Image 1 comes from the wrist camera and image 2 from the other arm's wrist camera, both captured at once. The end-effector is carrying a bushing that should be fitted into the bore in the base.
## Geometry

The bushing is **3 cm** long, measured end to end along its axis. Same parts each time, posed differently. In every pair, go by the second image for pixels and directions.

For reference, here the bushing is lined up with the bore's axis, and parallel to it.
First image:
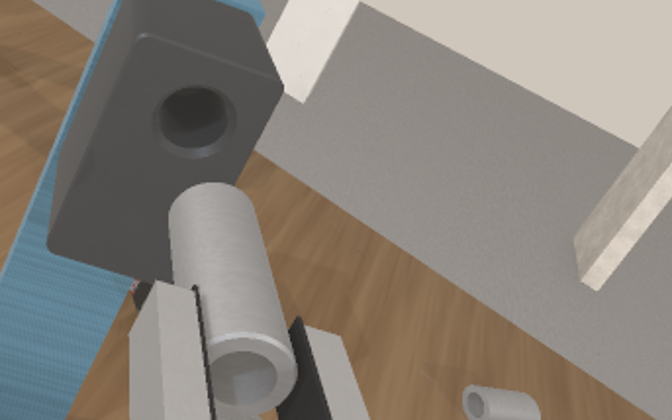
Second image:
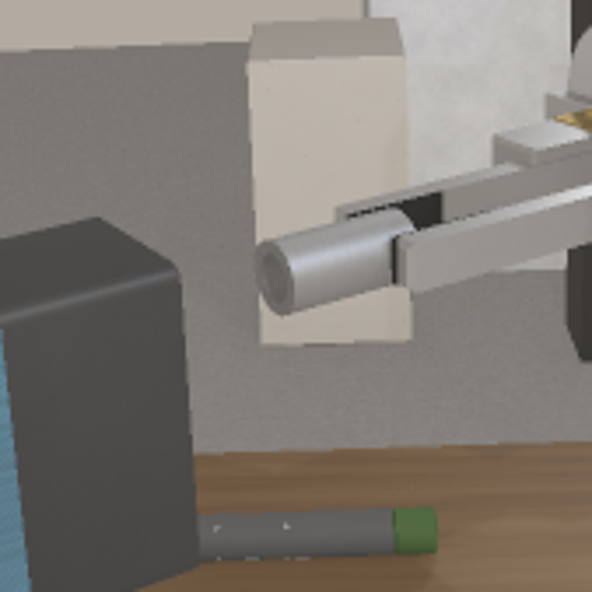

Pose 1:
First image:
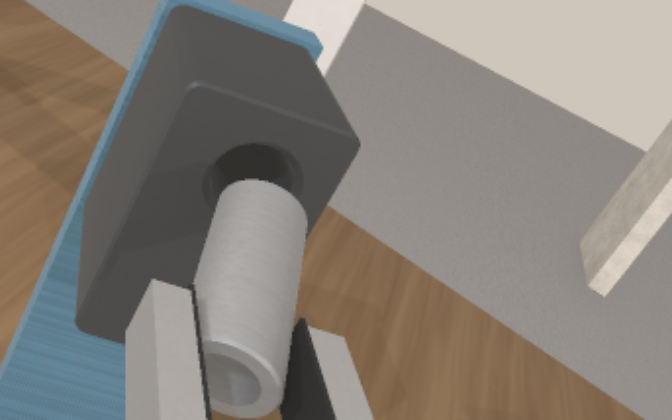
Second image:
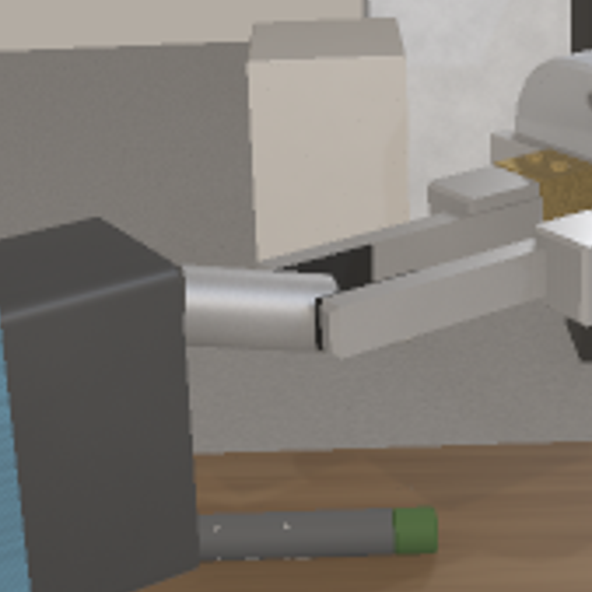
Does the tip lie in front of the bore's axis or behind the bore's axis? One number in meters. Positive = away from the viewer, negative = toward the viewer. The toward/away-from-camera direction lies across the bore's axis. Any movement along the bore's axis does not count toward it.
0.000
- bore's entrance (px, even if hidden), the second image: (137, 315)
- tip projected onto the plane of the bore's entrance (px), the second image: (137, 315)

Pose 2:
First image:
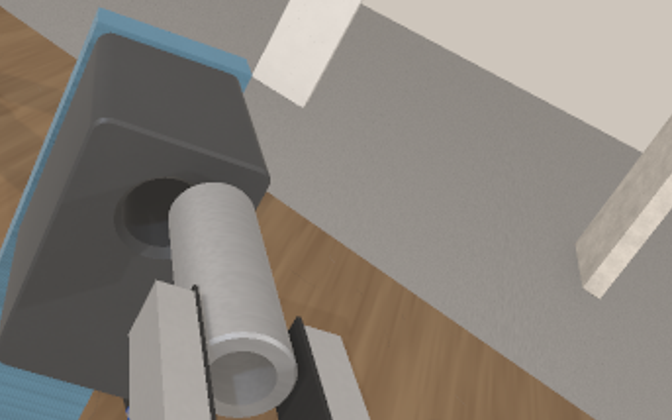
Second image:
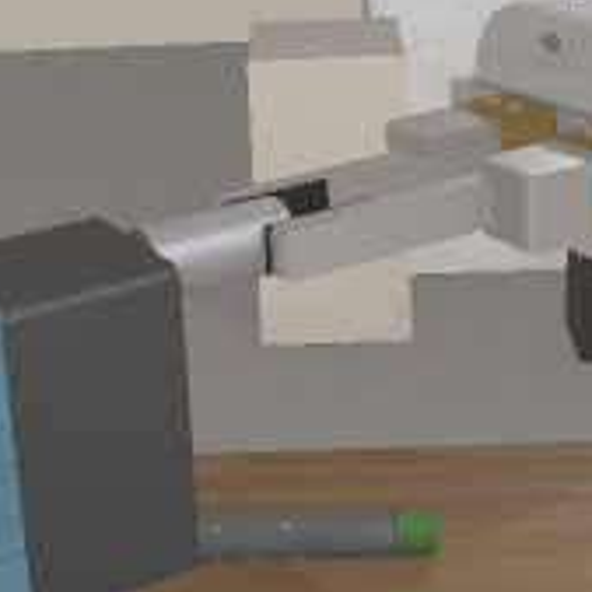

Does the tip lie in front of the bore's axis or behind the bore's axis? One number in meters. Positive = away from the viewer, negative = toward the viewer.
0.003
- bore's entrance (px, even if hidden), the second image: (137, 315)
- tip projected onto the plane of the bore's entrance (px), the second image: (120, 272)

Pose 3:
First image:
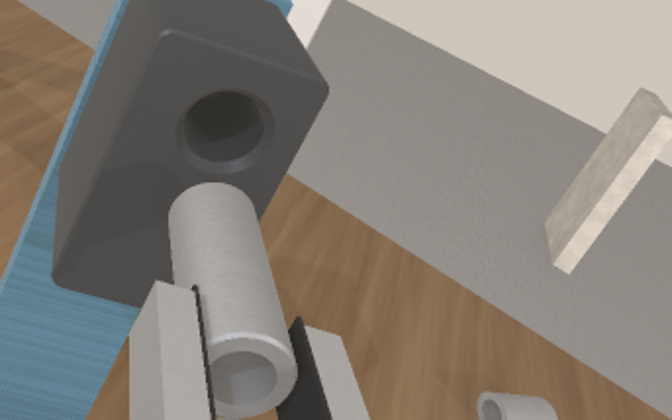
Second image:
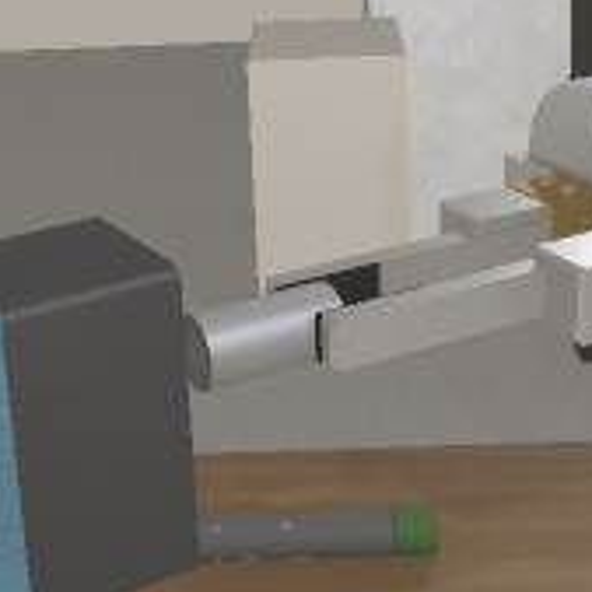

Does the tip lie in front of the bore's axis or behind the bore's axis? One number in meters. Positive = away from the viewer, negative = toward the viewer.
0.005
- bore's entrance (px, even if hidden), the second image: (137, 315)
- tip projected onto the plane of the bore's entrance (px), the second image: (142, 368)
